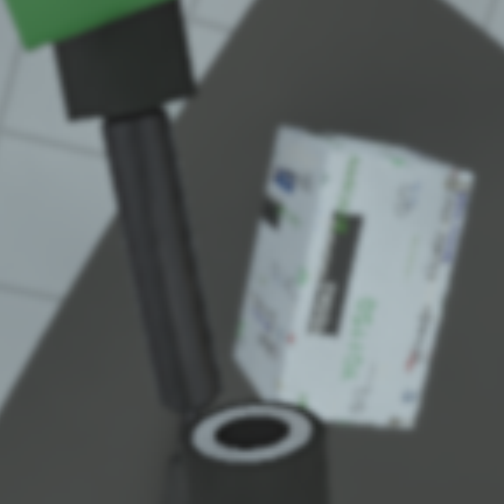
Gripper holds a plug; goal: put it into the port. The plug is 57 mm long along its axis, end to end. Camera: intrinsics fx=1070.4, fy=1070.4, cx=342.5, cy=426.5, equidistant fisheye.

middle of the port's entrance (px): [252, 432]
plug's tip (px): [193, 404]
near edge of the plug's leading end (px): [193, 412]
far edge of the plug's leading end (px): [192, 396]
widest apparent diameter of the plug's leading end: 46 px
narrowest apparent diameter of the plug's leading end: 16 px
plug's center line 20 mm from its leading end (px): [125, 72]
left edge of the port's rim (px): [213, 437]
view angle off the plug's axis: 69°
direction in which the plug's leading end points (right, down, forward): [0.15, 0.91, 0.40]
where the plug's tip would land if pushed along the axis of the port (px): [197, 436]

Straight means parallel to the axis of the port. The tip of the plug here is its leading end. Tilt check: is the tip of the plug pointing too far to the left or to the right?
right

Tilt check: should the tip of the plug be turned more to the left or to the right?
left

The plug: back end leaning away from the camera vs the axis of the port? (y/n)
yes

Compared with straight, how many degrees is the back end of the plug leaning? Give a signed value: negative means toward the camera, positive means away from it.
+4°
